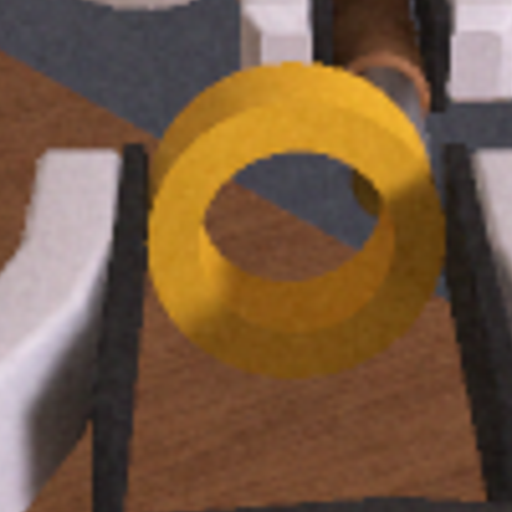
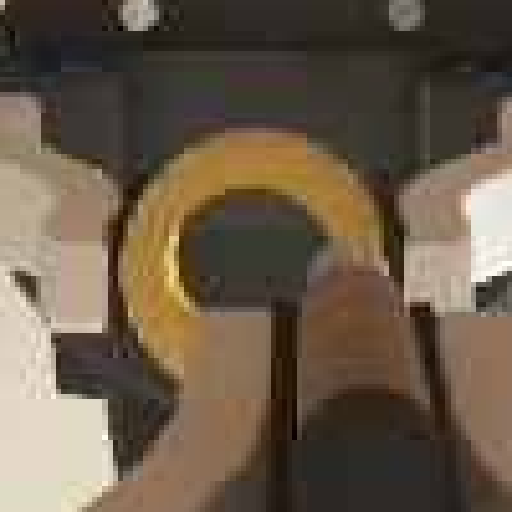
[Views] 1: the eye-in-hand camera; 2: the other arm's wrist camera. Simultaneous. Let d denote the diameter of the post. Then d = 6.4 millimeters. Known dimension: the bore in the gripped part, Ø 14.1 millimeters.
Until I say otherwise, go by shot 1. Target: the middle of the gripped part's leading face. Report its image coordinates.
[289, 195]
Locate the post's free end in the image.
[393, 182]
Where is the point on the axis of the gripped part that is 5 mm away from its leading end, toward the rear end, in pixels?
[293, 221]
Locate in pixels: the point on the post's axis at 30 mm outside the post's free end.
[420, 356]
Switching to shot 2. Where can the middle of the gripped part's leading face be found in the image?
[251, 272]
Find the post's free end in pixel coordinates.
[349, 277]
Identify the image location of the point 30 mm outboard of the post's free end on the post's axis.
[343, 223]
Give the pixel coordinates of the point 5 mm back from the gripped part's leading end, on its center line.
[254, 262]
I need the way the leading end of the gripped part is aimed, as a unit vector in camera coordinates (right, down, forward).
[-0.04, 0.08, -1.00]
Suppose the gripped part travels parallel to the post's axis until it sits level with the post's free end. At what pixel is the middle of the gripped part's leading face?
[250, 277]
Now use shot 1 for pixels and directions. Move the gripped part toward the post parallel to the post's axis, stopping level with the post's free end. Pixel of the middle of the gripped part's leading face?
[289, 182]
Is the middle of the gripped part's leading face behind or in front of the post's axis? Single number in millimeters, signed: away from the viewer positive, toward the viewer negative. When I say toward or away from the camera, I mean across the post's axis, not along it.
-0.9
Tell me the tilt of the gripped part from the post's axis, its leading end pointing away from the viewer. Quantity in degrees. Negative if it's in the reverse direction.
0
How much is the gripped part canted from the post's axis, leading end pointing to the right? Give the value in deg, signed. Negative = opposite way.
-2
